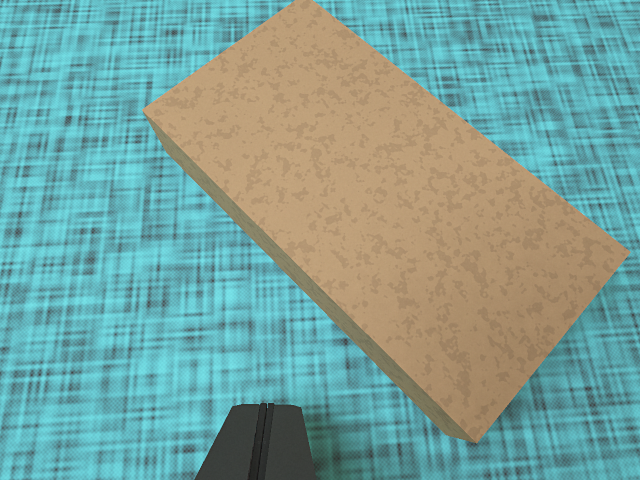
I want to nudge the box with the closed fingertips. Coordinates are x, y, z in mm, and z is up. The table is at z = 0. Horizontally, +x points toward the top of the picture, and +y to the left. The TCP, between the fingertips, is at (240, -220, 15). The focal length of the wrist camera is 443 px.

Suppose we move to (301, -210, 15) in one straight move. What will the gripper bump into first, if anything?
The box
